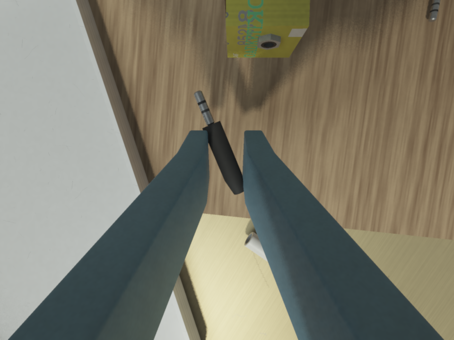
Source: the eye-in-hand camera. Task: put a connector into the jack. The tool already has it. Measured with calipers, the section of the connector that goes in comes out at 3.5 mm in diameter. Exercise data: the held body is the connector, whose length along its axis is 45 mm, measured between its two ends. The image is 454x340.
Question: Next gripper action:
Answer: Tilt the connector's tail end 23° to the left and 6° toward the viewer, pivoting on its tip. Move the connector 29 mm to the right and 8 mm away from the viewer. Then slide it straight in.
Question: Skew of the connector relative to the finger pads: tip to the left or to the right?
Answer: left
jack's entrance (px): x=268, y=44
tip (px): x=197, y=91
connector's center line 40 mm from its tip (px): x=235, y=182
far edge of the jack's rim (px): x=267, y=46
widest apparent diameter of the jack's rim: 10 px
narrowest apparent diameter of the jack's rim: 4 px
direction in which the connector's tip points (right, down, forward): [-0.38, -0.91, -0.15]
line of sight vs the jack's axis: 68°
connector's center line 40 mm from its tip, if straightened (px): x=197, y=191
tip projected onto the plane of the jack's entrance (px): x=197, y=36
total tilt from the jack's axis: 24°
